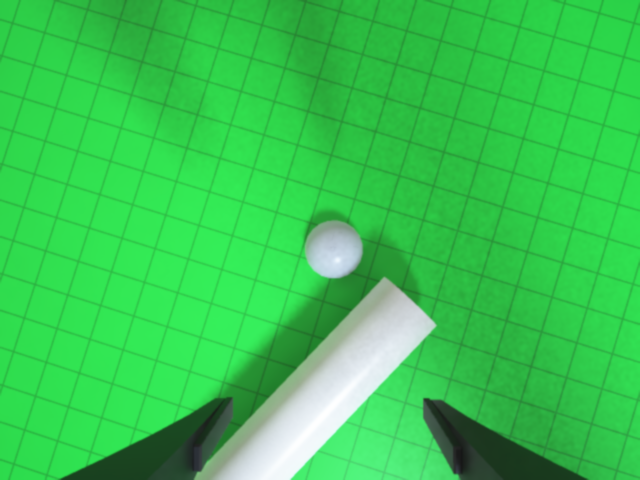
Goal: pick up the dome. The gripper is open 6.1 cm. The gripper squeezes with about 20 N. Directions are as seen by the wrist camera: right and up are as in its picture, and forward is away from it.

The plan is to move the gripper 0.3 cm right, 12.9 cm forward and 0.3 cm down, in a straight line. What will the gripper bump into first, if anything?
The plastic rod

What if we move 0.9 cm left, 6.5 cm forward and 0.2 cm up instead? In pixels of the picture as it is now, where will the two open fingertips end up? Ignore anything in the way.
(244, 348) and (370, 348)

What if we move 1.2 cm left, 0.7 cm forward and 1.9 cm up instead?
(202, 344) and (382, 344)
